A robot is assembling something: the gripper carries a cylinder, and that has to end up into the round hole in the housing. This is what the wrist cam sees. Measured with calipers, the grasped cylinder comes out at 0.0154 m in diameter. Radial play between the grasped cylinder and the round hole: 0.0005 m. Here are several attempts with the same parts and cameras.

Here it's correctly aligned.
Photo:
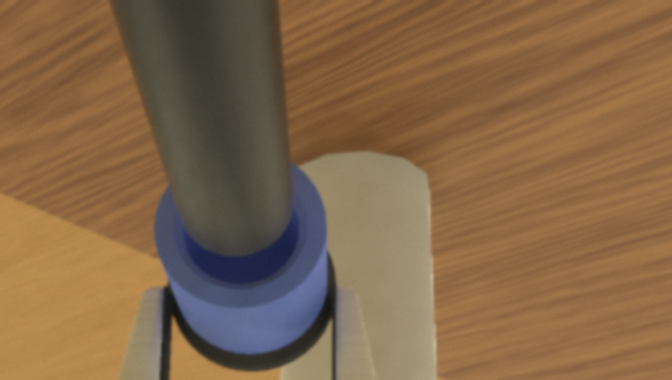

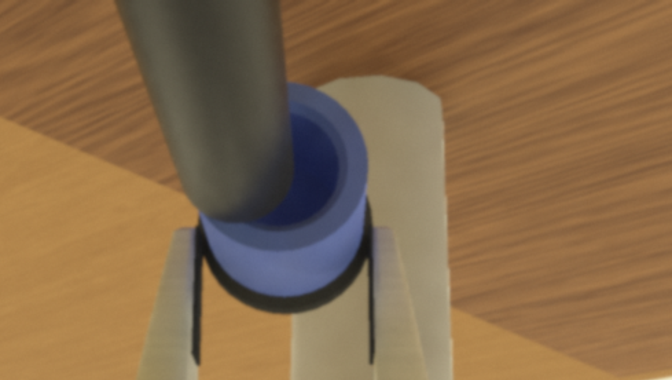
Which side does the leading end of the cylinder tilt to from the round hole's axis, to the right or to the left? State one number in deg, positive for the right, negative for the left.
0
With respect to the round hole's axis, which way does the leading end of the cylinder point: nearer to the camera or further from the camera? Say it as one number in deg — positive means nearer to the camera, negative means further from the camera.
0
